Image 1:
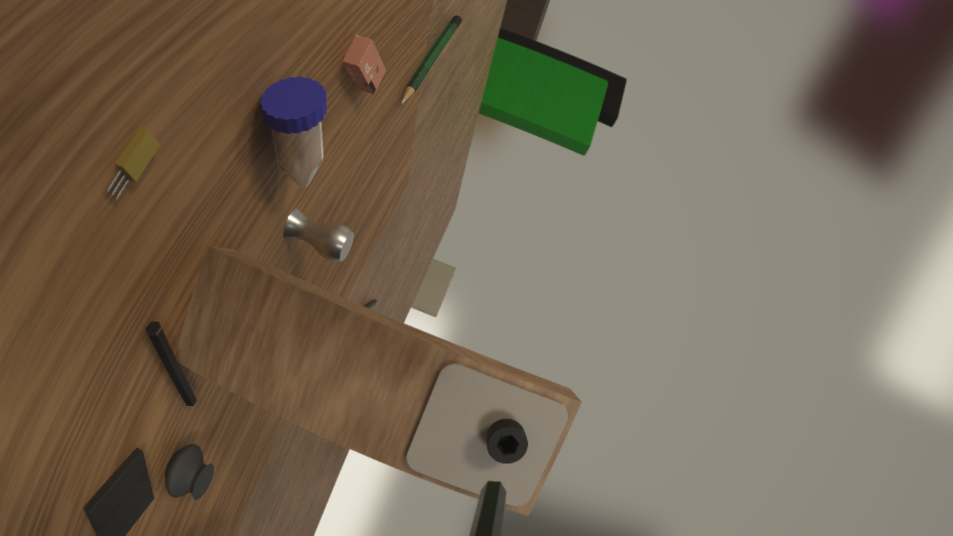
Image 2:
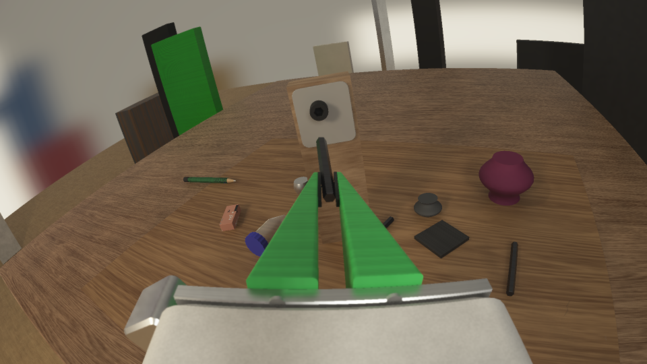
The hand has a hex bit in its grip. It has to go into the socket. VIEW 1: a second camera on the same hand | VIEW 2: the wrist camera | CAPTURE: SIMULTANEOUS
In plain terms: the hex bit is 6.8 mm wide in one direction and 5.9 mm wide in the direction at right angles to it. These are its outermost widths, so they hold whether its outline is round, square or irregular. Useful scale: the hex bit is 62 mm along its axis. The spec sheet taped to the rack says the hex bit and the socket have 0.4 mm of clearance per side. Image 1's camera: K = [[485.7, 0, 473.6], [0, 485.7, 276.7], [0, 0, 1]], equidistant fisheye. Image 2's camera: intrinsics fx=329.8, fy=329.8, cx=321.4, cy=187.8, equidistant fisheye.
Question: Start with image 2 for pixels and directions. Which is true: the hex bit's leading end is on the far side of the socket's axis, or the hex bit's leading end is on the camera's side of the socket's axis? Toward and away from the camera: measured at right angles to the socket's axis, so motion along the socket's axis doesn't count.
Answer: Far side

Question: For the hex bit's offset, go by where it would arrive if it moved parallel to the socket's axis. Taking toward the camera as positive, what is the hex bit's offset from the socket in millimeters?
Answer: -7.0 mm
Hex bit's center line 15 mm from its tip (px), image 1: [488, 516]

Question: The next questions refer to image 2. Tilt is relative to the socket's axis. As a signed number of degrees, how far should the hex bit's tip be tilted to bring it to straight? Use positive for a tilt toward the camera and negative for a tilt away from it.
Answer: -6°

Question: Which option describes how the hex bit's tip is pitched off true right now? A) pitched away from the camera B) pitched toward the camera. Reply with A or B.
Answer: B
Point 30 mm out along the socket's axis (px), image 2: [319, 124]
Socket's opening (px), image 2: [319, 112]
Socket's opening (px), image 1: [507, 445]
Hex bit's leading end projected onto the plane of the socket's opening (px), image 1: [489, 438]
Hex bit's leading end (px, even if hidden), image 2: [321, 140]
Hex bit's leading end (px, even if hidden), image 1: [493, 490]
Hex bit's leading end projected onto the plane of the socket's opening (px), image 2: [320, 120]

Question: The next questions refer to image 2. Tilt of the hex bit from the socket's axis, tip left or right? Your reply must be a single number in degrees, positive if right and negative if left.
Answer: -3

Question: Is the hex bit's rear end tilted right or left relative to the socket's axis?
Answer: Right

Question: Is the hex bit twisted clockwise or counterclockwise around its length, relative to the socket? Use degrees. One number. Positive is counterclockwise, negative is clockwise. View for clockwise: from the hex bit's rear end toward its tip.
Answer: -10
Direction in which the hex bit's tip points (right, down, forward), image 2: [-0.07, -0.58, 0.81]

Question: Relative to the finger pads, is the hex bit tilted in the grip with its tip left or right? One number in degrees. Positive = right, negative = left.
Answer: -3
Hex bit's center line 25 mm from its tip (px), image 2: [324, 160]
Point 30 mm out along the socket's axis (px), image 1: [514, 479]
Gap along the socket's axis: 43.6 mm
